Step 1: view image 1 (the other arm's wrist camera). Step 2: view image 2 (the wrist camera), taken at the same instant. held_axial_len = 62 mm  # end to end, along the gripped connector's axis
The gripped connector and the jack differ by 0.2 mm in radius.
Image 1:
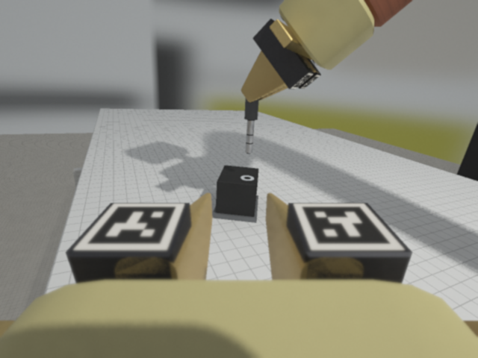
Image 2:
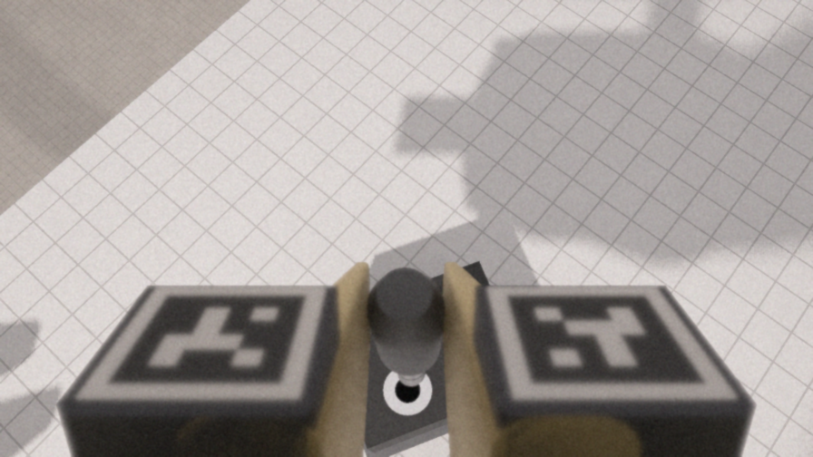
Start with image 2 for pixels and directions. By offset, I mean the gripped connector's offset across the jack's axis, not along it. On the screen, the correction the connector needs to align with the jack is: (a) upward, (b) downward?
(b) downward

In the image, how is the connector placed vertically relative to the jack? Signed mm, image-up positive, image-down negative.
+1.1 mm

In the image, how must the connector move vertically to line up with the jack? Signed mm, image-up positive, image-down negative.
-1.1 mm

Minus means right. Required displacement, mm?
1.0 mm

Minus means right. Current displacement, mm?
-1.0 mm

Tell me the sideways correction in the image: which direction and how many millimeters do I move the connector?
Left, 1.0 mm
